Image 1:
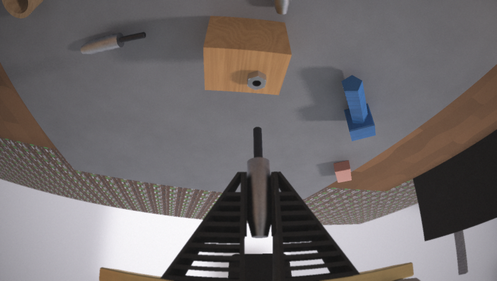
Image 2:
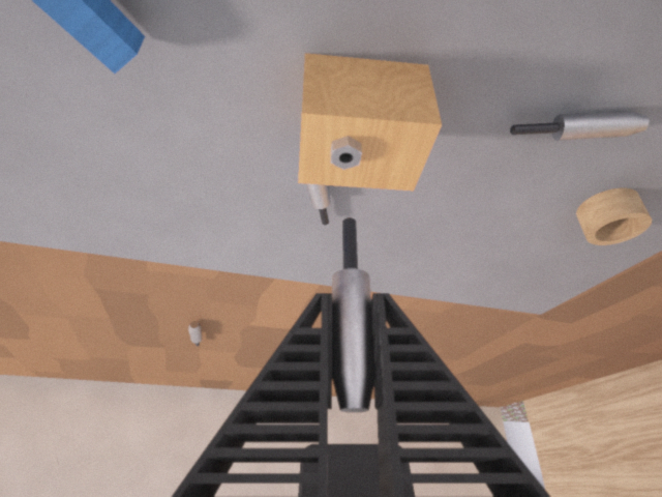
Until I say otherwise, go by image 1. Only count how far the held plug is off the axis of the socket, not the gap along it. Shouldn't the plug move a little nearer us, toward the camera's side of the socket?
Yes
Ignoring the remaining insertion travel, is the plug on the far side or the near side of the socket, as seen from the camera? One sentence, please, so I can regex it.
It is on the far side.
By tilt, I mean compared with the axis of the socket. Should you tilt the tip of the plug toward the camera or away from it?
toward
